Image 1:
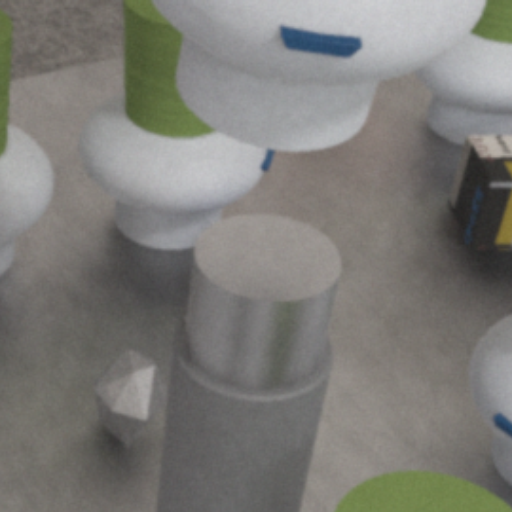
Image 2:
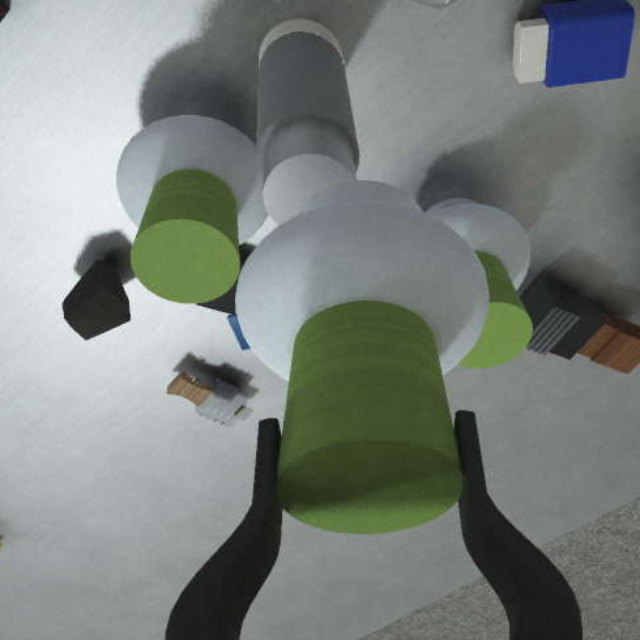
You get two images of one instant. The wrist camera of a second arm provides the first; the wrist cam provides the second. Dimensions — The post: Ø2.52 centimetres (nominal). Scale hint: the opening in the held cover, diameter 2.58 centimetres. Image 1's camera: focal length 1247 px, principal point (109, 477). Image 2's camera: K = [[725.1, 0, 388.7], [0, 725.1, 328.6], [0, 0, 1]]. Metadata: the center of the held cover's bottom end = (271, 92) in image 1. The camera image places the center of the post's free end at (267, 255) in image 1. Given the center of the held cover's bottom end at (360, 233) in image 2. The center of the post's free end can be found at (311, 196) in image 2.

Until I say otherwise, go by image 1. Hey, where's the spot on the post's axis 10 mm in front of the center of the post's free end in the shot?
(275, 206)
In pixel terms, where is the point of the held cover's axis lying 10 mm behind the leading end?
(285, 37)
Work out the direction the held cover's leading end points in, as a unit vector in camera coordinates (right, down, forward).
[-0.12, 0.63, 0.77]
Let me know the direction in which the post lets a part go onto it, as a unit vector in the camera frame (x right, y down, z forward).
[-0.04, 0.70, 0.72]
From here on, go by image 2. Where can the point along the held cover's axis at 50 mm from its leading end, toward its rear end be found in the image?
(366, 405)
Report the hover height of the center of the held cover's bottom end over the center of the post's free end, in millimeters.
24.0 mm
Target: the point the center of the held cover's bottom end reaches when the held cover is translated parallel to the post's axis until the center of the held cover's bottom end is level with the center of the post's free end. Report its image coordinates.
(352, 181)
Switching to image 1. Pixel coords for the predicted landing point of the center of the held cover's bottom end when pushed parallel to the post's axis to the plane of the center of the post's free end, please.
(253, 216)
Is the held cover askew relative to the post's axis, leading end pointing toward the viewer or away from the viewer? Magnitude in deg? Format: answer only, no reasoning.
Away, 4°
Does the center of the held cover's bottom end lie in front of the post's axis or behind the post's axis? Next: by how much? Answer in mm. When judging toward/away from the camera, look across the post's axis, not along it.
Behind, 11.2 mm
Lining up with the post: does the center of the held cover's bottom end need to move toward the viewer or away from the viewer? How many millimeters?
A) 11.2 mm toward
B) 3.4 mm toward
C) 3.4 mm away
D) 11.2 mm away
A
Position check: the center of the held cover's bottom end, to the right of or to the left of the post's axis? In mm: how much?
Left, 3.5 mm
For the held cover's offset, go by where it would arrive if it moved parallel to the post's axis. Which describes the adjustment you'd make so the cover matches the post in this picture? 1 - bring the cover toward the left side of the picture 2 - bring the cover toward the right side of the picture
2
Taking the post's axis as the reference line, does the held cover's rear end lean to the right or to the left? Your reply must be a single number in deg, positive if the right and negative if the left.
6
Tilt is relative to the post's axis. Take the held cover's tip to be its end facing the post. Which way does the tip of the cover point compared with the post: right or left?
Left
